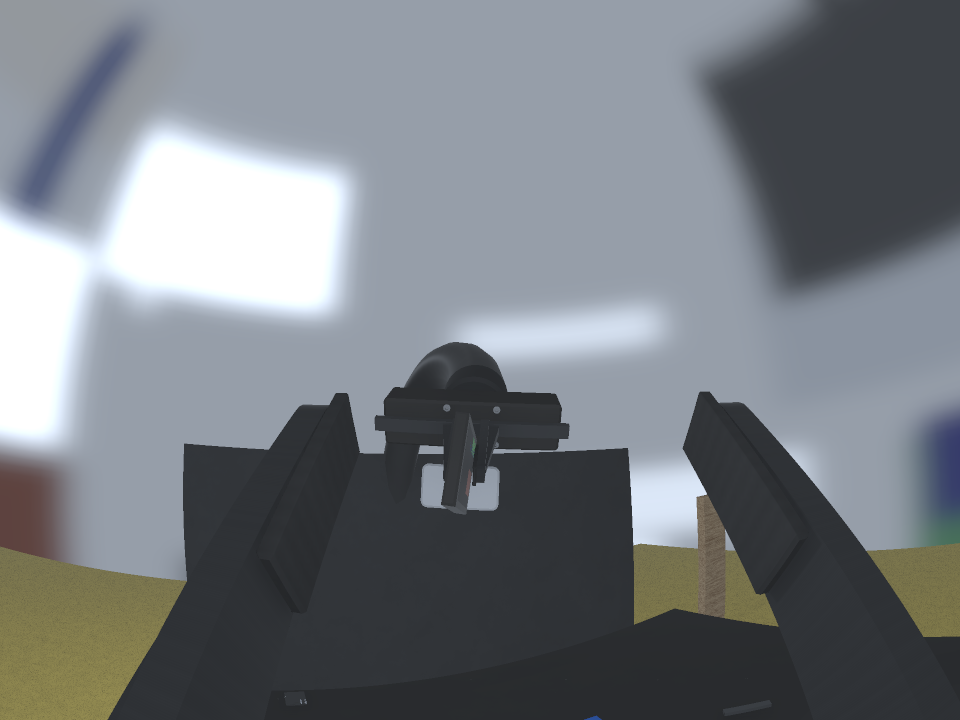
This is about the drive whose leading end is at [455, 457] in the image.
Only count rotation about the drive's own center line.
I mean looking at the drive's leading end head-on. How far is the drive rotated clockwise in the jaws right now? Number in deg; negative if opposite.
+5
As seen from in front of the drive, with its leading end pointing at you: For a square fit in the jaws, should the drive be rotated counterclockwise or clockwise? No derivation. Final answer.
Counterclockwise
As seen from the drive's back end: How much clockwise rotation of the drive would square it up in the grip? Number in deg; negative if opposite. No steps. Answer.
+5
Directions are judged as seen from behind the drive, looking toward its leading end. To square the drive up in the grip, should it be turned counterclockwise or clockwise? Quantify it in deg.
Clockwise, 5°
